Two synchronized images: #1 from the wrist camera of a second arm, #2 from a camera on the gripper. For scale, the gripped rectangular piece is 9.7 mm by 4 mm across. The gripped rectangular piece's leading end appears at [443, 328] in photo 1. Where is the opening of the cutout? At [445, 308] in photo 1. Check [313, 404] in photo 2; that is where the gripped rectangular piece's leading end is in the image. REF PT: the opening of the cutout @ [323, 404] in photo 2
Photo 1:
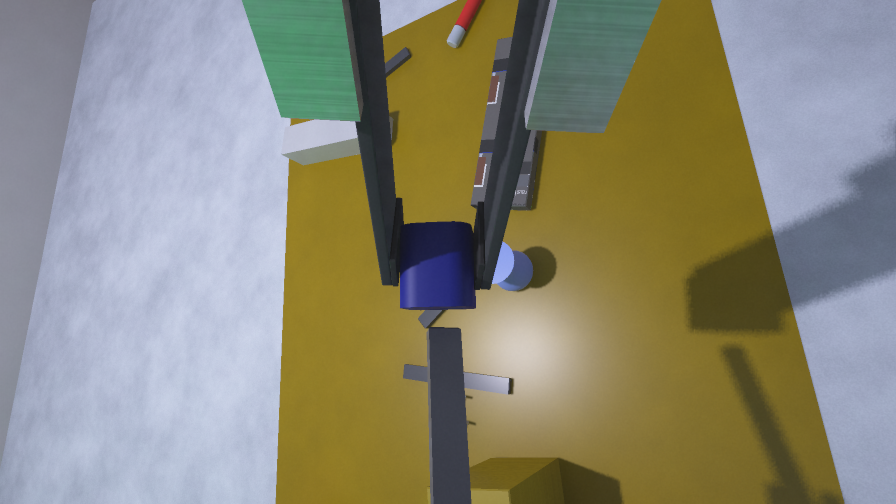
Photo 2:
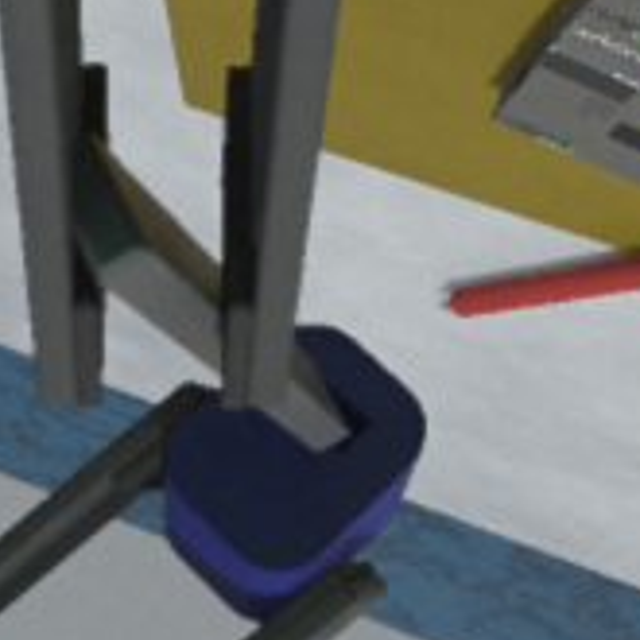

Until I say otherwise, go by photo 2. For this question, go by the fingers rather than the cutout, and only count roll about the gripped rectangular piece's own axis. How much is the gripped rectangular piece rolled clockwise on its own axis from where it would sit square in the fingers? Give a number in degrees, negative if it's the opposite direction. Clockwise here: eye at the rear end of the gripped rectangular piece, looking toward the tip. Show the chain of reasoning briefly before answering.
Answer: Across its tip, its midline runs from [302, 410] to [324, 398]
Square in the fingers, that would run from [301, 404] to [326, 404]
So it's rolled about 28° counterclockwise
Answer: -28
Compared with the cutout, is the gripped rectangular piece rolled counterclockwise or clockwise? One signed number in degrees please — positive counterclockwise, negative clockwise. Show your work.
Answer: Across its tip, its midline runs from [302, 410] to [324, 398]
Matched to the cutout, that would run from [305, 413] to [322, 395]
So it's rolled about 19° clockwise
Answer: -19
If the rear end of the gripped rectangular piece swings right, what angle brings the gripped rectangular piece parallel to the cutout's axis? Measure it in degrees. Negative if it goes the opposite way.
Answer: +12
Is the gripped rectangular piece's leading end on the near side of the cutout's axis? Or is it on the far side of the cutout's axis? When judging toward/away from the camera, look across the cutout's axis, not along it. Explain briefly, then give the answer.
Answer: Photo 2: tip at [313, 404], cutout at [323, 404]
Photo 1: tip at [443, 328], cutout at [445, 308]
Let g be the gap along the axis, d the offset away from photo 2's camera, and s the offset to the right in photo 2
s ≈ -1.0 mm
In photo 2 it looks -0.2 mm out along the axis: 0.36 g + 0.93 d + 0.01 s = -0.2
In photo 1 it looks 5.9 mm out along the axis: 1.0 g + 0.03 d + 0.02 s = 5.9
Solving: g = 6.0 mm, d = -2.5 mm
Answer: Near side
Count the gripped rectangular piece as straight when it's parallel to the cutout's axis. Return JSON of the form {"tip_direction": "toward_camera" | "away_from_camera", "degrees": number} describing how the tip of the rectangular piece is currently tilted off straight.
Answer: {"tip_direction": "away_from_camera", "degrees": 14}
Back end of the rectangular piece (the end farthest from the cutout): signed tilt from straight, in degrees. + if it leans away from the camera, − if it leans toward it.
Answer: -14°
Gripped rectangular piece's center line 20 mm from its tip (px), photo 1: [446, 397]
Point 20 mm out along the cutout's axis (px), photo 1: [446, 375]
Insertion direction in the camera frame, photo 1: [-0.02, -0.99, 0.17]
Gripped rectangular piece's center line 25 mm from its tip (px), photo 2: [265, 360]
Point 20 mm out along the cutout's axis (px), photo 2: [340, 335]
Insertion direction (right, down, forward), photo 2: [-0.02, 0.43, 0.90]
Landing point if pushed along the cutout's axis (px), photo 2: [309, 423]
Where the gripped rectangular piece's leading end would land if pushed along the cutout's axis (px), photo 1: [443, 308]
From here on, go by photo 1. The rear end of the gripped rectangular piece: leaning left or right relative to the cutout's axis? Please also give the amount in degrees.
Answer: 1 degree right
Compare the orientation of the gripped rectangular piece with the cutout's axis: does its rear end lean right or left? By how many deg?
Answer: 1 degree right
